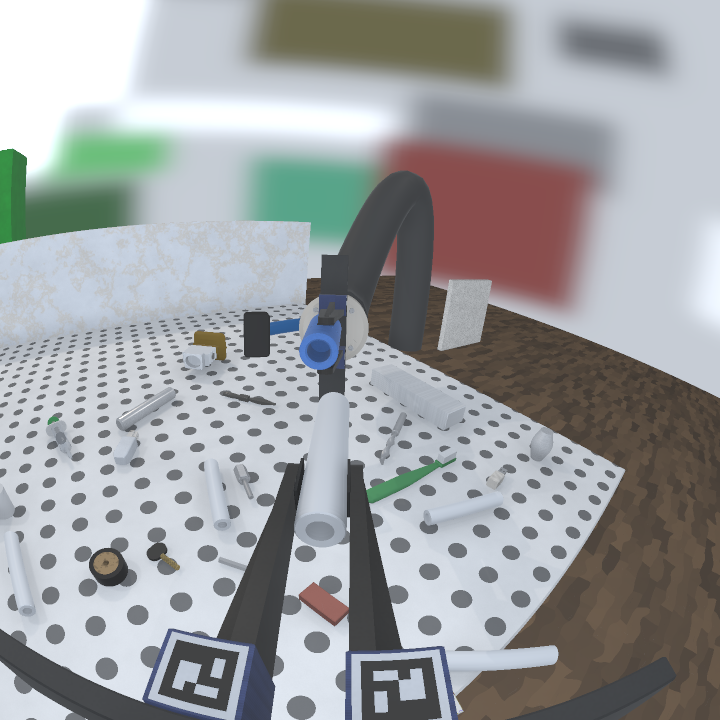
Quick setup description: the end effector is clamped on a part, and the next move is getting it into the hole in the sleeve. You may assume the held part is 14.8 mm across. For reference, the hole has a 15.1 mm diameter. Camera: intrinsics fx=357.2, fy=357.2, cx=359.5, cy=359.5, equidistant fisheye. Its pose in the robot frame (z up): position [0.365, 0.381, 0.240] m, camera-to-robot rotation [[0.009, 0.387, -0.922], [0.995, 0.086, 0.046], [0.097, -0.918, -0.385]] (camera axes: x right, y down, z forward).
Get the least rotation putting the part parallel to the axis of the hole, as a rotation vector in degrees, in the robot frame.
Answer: [0, 4, 0]
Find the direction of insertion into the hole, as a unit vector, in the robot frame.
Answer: [-1.00, 0.00, -0.01]
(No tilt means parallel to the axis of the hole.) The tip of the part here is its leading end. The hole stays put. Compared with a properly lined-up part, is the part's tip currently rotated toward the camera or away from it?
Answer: The tip is rotated 4° away from the camera.
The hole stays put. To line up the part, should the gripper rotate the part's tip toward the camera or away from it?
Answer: Rotate the tip 4° toward the camera.
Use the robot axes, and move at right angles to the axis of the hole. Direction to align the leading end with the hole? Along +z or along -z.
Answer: +z
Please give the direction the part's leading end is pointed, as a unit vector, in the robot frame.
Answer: [-1.00, 0.00, -0.08]
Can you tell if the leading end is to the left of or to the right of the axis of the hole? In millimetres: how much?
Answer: Right, 14 mm
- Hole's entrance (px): (318, 352)
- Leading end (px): (333, 406)
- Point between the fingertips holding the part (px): (326, 471)
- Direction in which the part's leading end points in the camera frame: [-0.02, -0.31, 0.95]
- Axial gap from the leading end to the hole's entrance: 62 mm
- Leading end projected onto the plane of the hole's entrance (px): (339, 357)
